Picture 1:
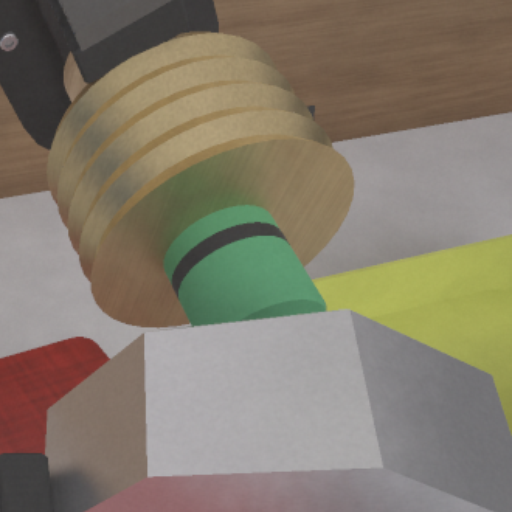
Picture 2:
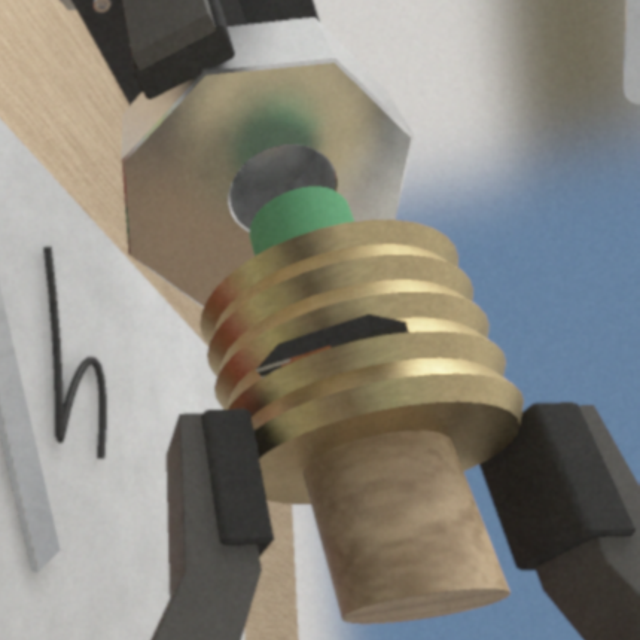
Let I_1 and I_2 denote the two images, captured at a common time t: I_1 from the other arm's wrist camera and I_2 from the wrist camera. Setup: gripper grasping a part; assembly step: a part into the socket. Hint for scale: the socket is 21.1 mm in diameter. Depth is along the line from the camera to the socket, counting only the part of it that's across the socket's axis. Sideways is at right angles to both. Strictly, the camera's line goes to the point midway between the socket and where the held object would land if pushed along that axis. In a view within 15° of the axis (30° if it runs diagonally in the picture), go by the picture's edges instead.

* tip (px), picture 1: (267, 336)
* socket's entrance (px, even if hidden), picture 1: (258, 416)
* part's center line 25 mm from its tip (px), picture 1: (204, 222)
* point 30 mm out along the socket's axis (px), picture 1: (240, 265)
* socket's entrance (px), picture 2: (282, 193)
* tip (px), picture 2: (297, 219)
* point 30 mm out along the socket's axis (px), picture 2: (307, 280)
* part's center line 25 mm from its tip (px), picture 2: (332, 329)
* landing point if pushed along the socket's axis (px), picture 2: (285, 181)
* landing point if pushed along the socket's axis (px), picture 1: (277, 413)
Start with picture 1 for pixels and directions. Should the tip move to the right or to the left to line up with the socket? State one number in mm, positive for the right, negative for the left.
-2.6
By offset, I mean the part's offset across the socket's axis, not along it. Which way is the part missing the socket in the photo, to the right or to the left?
It's missing it to the right.
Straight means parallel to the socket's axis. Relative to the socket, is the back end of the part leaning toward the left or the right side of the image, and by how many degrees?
Toward the left side, 17 degrees
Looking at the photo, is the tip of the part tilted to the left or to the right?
To the right.
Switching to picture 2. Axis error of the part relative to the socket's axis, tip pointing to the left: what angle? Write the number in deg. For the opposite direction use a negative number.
1
